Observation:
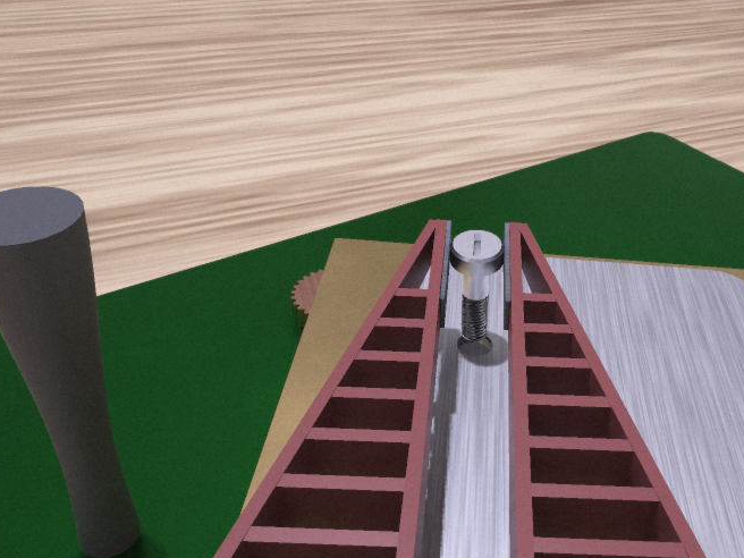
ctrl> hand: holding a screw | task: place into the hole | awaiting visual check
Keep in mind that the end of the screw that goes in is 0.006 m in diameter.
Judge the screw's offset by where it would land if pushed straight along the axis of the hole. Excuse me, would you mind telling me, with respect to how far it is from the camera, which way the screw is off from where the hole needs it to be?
Too far from the camera
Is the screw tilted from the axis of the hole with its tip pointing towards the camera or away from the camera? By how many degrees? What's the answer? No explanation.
away, 4.3 degrees
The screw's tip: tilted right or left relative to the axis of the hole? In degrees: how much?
right, 2.1 degrees
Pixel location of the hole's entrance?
[474, 344]
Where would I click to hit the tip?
[473, 333]
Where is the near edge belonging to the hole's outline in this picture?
[473, 354]
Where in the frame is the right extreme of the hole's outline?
[491, 345]
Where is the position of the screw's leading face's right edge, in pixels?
[486, 334]
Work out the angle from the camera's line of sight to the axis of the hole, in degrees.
50.3 degrees
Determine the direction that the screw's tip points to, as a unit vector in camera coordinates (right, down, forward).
[-0.03, 0.79, 0.61]
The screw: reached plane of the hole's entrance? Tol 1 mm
yes
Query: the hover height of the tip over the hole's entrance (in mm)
0.4 mm
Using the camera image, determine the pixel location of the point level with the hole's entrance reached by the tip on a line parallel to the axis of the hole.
[473, 334]
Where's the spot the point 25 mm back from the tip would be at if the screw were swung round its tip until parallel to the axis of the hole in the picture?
[482, 240]
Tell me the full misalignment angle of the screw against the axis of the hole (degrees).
4.7 degrees
